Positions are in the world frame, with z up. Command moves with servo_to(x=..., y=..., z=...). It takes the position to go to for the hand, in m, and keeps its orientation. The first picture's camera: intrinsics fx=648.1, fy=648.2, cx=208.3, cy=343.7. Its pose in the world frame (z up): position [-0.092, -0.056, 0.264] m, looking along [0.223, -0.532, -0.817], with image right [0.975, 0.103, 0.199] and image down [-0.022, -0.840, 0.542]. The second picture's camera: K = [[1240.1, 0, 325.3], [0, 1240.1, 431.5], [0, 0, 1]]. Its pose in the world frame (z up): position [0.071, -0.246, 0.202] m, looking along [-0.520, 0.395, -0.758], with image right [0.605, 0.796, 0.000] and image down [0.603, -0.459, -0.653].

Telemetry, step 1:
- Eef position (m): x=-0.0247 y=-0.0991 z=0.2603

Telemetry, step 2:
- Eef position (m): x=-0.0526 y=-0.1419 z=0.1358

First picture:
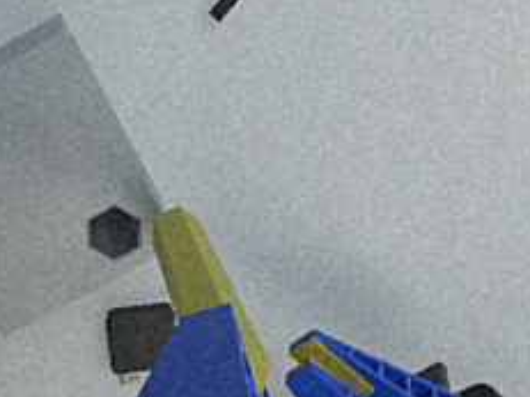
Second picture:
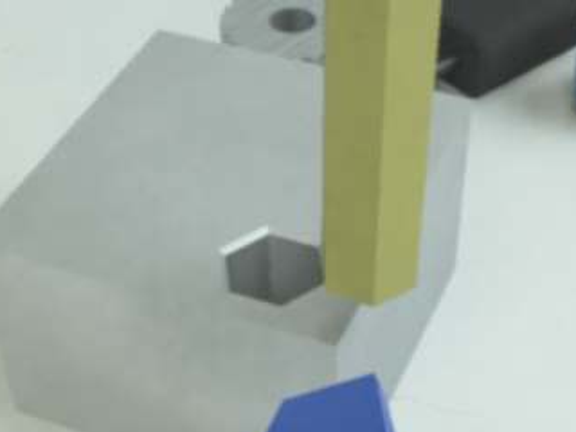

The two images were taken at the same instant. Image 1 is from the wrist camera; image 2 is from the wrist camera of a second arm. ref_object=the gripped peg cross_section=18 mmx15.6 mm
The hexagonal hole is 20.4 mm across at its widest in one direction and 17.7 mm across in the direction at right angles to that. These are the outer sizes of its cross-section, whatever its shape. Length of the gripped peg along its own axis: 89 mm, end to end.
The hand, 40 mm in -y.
servo_to(x=-0.0526, y=-0.1819, z=0.1358)
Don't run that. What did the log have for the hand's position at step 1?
x=-0.0247 y=-0.0991 z=0.2603
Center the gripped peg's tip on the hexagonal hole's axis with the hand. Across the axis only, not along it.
servo_to(x=-0.0726, y=-0.1479, z=0.1358)
